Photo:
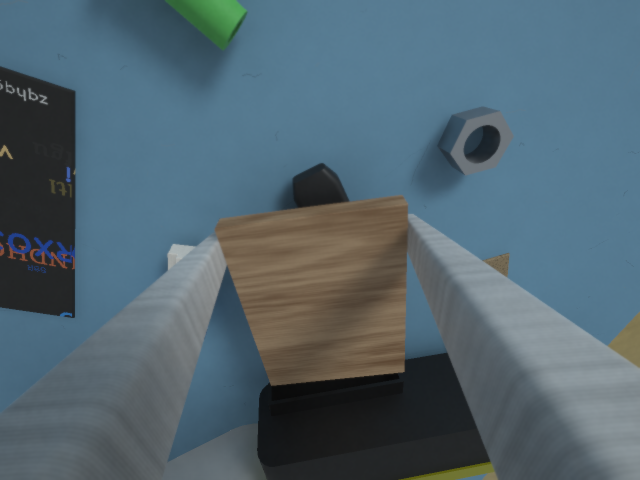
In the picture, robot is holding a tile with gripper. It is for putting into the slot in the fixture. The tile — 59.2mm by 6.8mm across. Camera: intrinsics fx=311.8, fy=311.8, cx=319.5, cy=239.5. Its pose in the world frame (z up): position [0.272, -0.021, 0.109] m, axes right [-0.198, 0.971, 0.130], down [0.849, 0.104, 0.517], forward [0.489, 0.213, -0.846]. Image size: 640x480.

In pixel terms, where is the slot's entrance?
(335, 382)
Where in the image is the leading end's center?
(336, 372)
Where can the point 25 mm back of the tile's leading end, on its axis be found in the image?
(330, 335)
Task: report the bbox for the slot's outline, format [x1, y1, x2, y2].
[271, 364, 399, 401]
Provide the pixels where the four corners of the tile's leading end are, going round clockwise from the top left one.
(272, 372), (400, 359), (404, 372), (271, 386)
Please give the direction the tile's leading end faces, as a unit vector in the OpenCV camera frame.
[0.13, 0.84, 0.53]
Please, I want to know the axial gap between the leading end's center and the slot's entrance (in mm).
10.3
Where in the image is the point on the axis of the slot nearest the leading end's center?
(333, 368)
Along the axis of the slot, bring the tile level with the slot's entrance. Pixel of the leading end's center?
(337, 385)
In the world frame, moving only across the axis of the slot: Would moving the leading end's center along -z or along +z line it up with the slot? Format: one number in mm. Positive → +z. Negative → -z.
-2.2
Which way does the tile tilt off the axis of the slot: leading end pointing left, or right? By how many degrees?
2.8° right
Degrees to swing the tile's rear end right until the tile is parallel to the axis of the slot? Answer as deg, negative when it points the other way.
+2.8
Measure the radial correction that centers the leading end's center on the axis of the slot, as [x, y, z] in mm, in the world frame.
[0.3, -0.9, -2.2]
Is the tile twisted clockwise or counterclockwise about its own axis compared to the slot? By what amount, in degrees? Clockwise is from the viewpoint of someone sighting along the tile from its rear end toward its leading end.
6.1° clockwise
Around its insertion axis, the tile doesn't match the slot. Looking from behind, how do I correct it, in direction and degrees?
Counter-clockwise by 6.1°
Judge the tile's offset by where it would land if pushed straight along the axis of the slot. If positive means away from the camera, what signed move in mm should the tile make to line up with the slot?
+2.1 mm
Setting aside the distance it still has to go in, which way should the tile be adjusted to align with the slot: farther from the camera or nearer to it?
Farther
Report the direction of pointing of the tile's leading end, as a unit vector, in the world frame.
[0.94, 0.33, 0.00]
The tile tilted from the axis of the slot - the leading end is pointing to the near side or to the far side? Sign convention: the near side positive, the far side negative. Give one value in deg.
-0.3
